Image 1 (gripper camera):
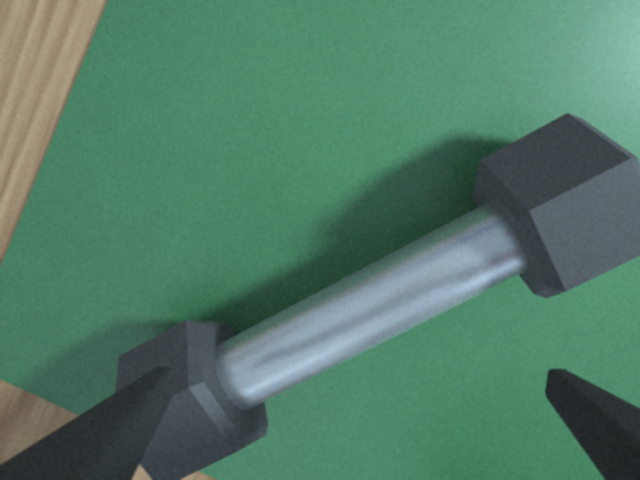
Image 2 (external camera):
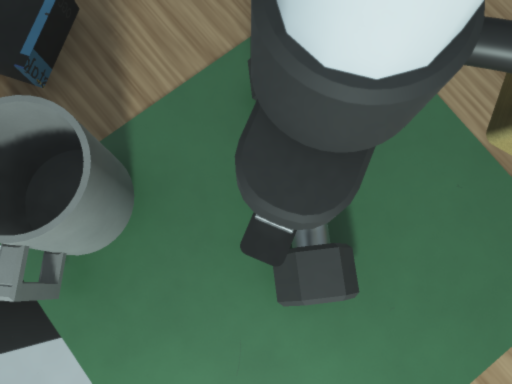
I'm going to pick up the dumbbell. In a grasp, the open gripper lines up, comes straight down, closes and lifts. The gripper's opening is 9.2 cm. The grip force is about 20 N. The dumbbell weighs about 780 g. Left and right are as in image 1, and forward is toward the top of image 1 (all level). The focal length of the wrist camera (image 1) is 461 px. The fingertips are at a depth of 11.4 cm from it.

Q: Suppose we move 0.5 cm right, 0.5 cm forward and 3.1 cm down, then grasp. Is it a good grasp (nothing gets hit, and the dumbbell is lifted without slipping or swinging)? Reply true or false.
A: false

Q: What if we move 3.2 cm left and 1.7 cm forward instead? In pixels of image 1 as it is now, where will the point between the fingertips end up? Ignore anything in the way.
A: (228, 315)

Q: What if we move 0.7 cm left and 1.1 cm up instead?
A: (332, 407)
